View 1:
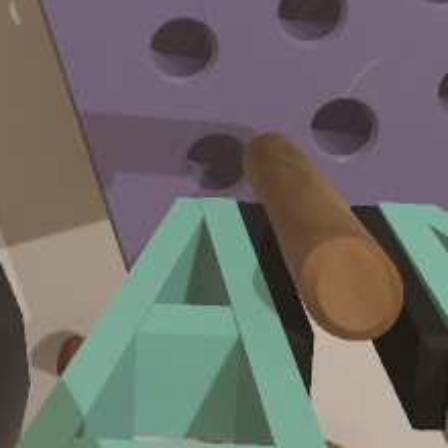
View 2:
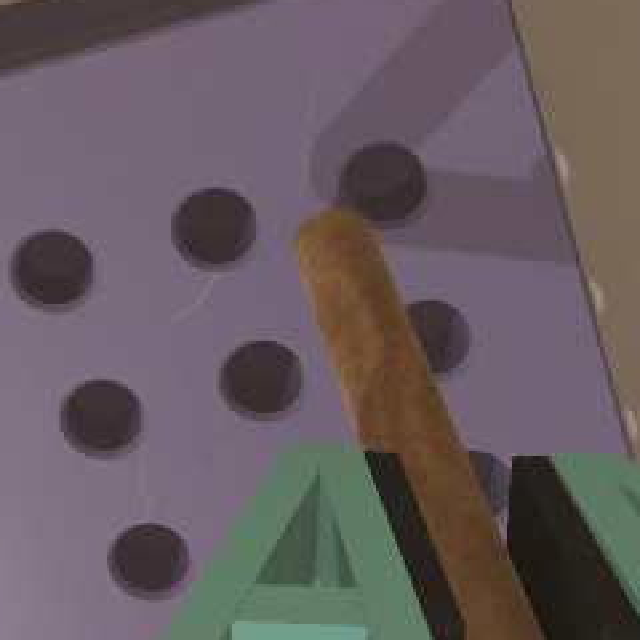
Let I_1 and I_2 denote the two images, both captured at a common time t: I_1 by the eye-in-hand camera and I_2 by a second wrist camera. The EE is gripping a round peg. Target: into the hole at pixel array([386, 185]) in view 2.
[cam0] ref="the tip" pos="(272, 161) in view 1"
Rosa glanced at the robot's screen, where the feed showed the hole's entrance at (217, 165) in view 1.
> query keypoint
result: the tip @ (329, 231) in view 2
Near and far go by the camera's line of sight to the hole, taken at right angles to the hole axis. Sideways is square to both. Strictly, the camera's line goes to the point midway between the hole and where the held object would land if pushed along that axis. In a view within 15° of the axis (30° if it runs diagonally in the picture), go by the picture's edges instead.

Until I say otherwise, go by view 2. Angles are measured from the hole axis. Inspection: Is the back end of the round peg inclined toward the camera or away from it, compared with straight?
The back end is inclined 22.0° away from the camera.
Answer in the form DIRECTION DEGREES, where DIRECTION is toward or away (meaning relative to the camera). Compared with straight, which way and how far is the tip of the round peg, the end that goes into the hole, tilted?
toward 22.0
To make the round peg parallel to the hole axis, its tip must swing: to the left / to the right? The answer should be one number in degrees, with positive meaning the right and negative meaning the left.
0.9
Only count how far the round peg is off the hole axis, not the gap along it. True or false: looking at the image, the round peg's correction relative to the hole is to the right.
True
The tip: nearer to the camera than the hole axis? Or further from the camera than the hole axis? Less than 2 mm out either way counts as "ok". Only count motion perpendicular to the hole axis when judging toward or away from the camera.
ok
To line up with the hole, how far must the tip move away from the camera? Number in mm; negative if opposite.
0
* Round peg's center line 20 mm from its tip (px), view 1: (301, 208)
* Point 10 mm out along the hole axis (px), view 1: (241, 224)
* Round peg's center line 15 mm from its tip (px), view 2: (393, 400)
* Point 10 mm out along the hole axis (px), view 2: (412, 242)
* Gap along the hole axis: 3 mm
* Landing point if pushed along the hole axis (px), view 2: (323, 213)
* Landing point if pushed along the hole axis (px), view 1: (263, 143)
